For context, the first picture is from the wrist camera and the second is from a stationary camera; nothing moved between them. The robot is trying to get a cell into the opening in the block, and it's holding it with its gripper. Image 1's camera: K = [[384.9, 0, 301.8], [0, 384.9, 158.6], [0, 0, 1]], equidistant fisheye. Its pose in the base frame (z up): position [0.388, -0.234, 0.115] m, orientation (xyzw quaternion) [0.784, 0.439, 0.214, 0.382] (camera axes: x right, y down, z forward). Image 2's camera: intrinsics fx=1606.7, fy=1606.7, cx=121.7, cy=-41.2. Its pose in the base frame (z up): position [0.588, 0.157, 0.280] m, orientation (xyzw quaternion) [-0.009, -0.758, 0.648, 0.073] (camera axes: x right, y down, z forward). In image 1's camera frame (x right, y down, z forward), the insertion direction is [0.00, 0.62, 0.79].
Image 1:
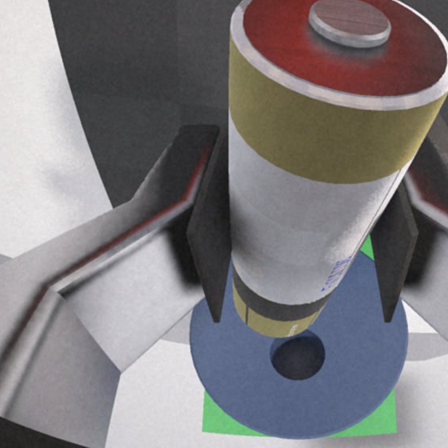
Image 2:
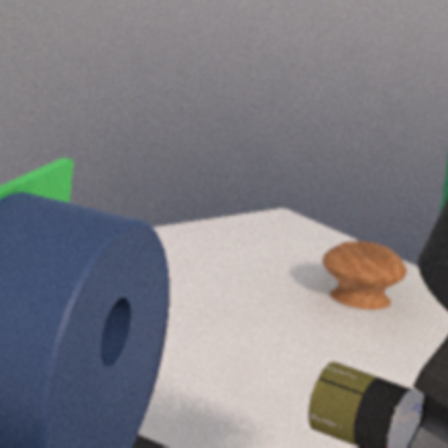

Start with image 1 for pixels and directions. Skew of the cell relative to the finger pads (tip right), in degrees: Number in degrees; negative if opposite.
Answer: -8
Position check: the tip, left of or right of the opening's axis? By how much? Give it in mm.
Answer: 3.8 mm left
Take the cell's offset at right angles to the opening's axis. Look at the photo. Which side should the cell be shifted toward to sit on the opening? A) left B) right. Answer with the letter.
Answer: B
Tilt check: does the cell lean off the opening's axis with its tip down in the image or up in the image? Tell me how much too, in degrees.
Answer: 1° down
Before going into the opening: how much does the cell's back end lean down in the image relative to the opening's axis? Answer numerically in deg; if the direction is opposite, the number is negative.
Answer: -1
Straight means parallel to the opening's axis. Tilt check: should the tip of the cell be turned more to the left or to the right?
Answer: right
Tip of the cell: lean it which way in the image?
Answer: Right
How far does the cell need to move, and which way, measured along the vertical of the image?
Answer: 3.5 mm toward the bottom
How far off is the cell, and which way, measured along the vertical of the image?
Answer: 3.5 mm toward the top
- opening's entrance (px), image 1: (297, 353)
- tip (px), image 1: (278, 295)
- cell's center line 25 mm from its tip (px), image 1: (290, 250)
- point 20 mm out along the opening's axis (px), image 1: (296, 345)
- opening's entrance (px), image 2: (116, 331)
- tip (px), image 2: (323, 395)
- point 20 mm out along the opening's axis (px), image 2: (174, 348)
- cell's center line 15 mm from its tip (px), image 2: (369, 412)
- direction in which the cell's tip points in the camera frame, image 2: [-0.83, -0.19, 0.53]
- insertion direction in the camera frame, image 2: [-0.90, -0.15, 0.41]
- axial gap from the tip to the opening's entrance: 67.3 mm
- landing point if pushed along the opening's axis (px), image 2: (120, 338)
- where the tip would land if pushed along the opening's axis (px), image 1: (287, 345)
